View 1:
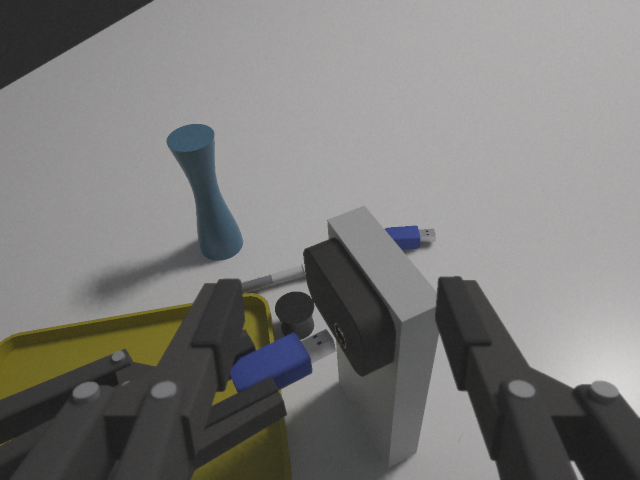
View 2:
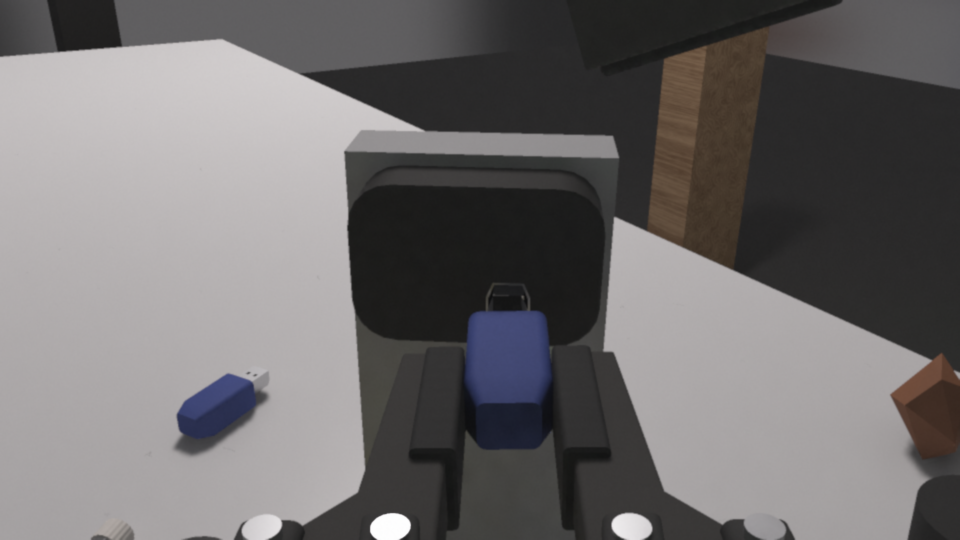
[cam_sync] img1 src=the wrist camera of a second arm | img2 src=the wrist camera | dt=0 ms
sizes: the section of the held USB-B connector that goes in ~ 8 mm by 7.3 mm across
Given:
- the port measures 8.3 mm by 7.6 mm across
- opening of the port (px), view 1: [340, 334]
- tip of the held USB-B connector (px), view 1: [330, 339]
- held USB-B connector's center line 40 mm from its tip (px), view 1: [237, 385]
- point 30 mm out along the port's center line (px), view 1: [270, 365]
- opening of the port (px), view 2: [507, 301]
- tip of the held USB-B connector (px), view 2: [507, 311]
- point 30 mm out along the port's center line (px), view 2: [500, 377]
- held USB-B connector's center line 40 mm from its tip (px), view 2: [508, 423]
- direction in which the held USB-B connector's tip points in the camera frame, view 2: [0.03, -0.42, 0.91]
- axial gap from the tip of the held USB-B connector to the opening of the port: 4 mm
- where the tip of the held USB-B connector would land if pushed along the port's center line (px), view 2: [508, 301]
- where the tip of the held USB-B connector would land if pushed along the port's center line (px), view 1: [340, 334]

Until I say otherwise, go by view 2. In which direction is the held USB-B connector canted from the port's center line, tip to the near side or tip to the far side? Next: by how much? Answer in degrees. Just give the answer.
far side, 1 degree

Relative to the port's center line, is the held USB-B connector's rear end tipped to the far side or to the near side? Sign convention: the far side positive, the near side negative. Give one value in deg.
-1

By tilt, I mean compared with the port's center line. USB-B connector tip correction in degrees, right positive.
3

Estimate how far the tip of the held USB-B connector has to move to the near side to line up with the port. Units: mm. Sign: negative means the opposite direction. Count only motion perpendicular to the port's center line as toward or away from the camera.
0

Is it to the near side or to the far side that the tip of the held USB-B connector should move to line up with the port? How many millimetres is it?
0 mm
